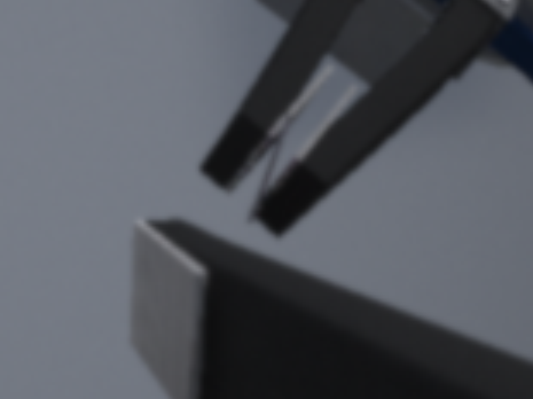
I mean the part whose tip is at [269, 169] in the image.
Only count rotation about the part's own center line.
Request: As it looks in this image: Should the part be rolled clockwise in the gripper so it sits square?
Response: yes
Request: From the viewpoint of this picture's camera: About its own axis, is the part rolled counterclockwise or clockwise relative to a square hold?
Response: counterclockwise
